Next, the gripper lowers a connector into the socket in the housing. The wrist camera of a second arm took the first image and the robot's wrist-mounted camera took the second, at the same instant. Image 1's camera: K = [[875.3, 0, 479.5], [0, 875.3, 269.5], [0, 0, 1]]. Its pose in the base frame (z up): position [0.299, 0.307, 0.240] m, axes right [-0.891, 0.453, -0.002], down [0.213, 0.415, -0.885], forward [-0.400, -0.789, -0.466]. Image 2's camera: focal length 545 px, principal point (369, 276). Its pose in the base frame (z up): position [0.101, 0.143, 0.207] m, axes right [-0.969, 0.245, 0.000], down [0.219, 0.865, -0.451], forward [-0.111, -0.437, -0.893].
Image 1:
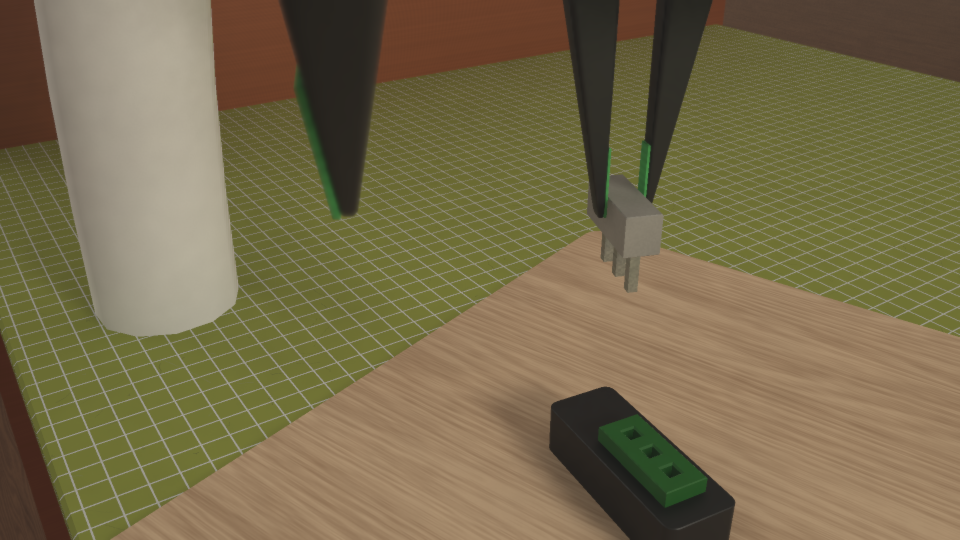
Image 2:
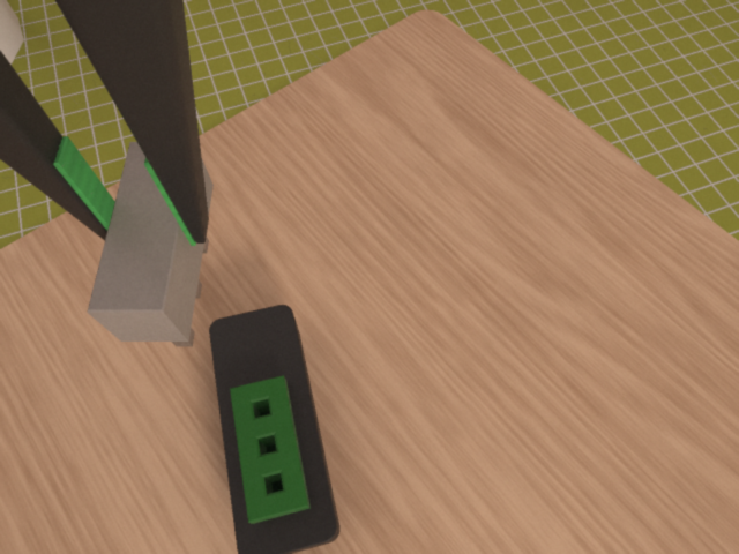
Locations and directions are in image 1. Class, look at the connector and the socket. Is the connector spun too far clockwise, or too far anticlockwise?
clockwise
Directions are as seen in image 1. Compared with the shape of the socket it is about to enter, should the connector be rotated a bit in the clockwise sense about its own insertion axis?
No
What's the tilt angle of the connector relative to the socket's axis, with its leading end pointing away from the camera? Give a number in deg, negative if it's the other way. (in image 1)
0.0
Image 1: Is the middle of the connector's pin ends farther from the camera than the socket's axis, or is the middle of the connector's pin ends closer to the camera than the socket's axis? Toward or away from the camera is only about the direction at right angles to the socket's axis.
Farther
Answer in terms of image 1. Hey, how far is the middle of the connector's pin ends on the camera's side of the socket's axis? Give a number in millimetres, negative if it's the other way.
-18
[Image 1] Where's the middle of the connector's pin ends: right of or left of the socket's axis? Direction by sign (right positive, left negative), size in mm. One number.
-18
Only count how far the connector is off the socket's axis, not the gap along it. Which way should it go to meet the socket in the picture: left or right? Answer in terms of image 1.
Right
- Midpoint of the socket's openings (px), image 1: (651, 450)
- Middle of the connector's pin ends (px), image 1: (618, 274)
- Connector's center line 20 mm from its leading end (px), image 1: (622, 223)
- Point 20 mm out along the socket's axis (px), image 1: (656, 407)
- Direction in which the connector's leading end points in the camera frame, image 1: [0.00, 0.88, 0.47]
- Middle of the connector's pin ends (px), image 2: (193, 291)
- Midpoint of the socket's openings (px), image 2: (267, 444)
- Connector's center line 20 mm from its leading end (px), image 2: (165, 249)
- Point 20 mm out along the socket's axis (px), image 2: (255, 432)
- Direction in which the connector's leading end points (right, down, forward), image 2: [0.00, 0.45, 0.89]
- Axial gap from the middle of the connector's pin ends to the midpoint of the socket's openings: 63 mm
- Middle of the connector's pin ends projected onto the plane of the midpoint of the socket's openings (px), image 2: (247, 371)
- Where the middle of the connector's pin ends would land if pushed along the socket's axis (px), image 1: (606, 415)
